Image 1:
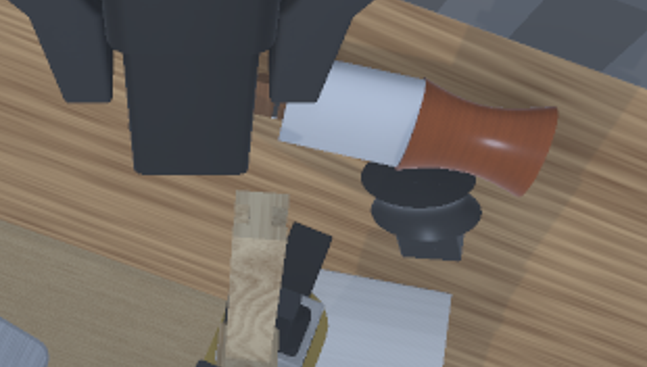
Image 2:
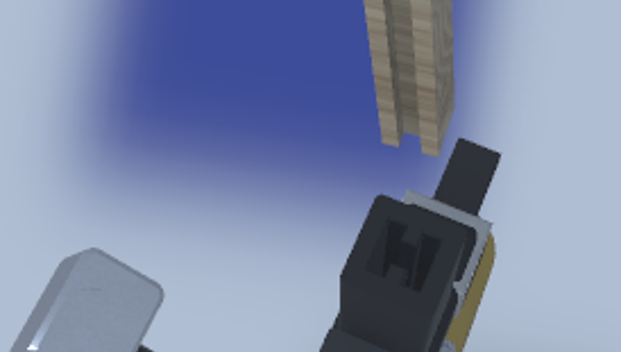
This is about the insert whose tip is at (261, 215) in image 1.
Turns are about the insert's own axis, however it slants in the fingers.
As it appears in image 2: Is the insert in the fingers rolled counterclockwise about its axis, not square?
no
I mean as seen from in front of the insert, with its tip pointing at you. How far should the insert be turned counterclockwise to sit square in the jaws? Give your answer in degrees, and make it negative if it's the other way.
-18
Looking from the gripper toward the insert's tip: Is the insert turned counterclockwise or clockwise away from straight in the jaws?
clockwise
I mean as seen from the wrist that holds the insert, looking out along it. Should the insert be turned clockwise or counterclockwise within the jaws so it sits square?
counterclockwise
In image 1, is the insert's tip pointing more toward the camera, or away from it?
toward
